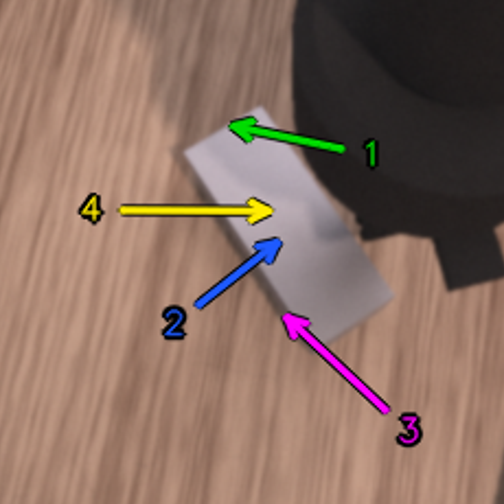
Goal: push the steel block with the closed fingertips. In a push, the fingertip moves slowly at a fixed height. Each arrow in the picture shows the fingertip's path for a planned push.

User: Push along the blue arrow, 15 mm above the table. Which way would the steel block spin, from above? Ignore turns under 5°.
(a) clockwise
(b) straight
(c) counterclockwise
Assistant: b
